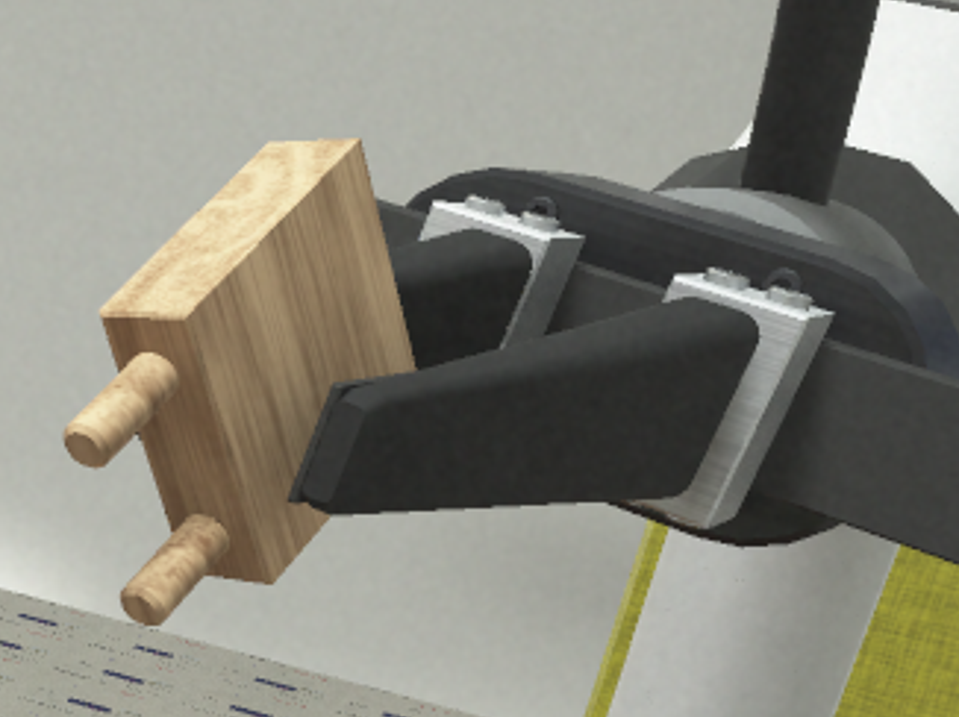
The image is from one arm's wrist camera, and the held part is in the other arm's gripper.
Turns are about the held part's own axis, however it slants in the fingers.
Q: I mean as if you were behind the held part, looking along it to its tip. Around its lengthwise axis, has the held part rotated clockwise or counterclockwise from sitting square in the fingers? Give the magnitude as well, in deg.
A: clockwise, 20°
